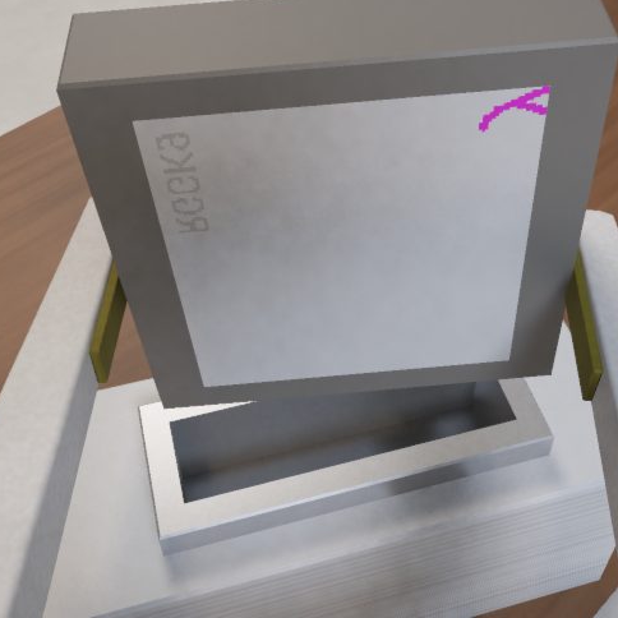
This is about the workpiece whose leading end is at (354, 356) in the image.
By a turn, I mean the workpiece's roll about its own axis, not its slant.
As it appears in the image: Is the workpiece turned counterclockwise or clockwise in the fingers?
counterclockwise
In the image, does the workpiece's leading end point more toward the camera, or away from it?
away
